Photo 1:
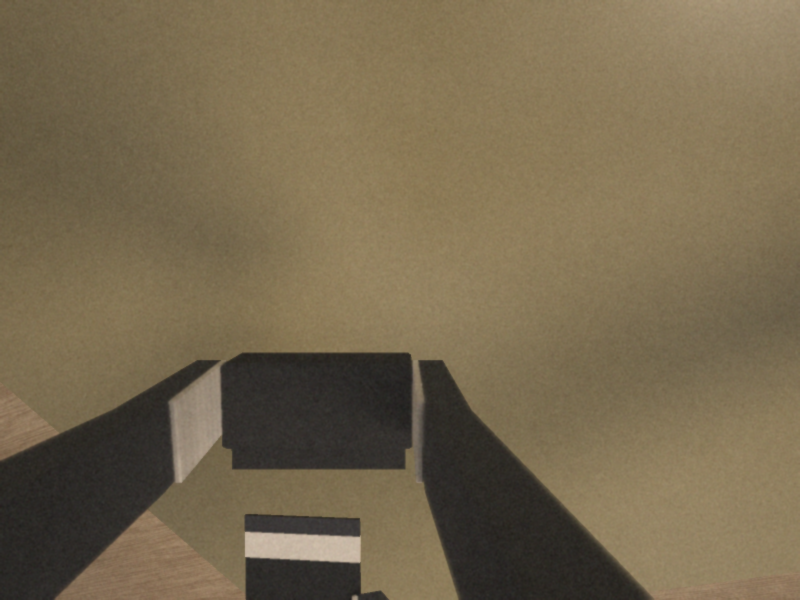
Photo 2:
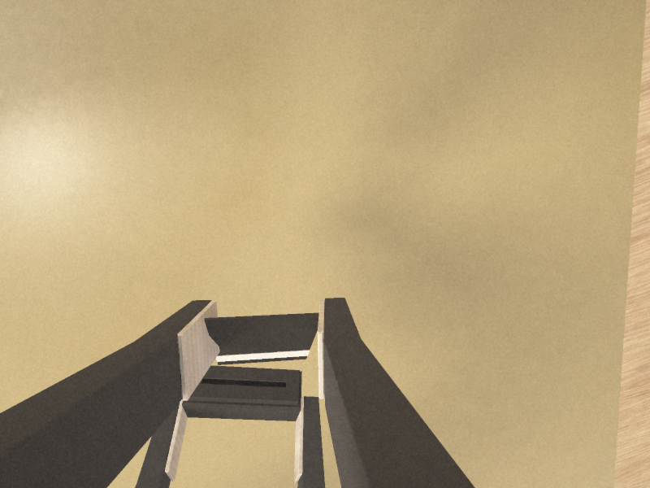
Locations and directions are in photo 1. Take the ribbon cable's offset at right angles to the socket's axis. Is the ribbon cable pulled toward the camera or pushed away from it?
pushed

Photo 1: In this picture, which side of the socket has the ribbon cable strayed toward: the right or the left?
It has strayed toward the left.

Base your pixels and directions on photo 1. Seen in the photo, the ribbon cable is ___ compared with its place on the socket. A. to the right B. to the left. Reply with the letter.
B

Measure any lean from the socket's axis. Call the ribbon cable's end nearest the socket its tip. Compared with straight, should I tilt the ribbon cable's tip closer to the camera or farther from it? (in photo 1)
Closer to the camera.

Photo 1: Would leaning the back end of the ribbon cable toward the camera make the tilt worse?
Yes

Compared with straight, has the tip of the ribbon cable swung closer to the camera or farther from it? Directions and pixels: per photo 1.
farther
